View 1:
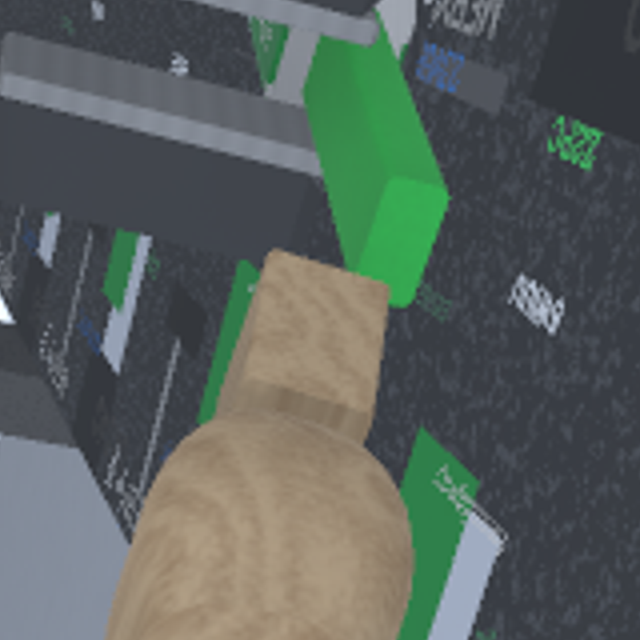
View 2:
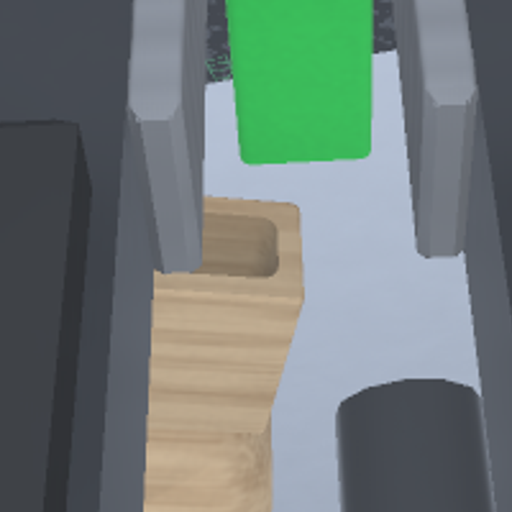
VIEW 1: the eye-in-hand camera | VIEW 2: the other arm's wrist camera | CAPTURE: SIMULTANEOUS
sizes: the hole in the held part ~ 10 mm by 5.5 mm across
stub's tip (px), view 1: (399,243)
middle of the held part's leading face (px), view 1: (302,341)
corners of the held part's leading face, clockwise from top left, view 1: (270,245), (393,282), (332,431), (217,396)
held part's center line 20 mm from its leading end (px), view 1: (271,516)
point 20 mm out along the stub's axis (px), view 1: (437,362)
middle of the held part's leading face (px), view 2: (207,242)
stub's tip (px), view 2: (305,134)
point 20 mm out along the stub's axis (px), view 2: (311,284)
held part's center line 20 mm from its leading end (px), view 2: (168,412)
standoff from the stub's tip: 4.5 mm
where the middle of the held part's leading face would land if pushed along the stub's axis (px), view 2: (203,206)
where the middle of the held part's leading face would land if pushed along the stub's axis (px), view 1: (297,316)
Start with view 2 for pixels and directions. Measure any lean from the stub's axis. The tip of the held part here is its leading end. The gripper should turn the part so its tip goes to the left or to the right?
So the tip goes to the left.
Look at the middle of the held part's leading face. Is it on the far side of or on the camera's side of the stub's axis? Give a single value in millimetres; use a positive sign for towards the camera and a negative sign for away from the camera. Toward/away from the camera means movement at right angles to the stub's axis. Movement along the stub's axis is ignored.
5.1
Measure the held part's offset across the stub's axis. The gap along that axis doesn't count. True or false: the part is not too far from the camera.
True
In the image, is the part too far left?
Yes
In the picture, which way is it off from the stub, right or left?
left
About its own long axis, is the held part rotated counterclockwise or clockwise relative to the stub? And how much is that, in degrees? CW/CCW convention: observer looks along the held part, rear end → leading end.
0.0°
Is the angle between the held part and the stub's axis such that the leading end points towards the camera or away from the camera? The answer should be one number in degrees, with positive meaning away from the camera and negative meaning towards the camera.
6.7
